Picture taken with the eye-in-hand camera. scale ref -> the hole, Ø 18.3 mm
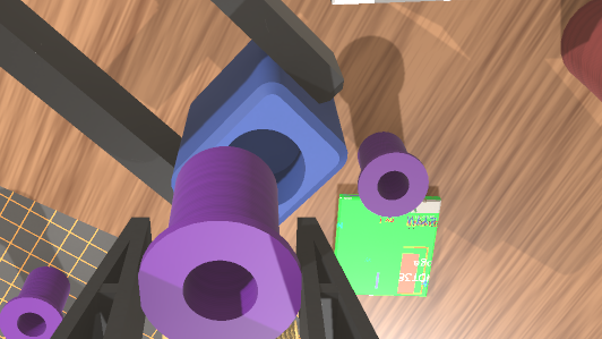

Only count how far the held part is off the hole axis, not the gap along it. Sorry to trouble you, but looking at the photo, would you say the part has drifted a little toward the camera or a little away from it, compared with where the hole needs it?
toward

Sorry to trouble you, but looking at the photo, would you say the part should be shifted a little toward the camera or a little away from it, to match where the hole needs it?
away

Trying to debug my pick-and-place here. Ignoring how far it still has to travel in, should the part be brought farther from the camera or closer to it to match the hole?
Farther

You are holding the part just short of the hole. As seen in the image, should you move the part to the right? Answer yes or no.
Yes

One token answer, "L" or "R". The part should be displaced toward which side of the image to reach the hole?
R

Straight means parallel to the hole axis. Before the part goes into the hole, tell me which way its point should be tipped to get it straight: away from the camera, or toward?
Away

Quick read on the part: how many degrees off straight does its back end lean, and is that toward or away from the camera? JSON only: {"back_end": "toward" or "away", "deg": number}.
{"back_end": "away", "deg": 6.2}
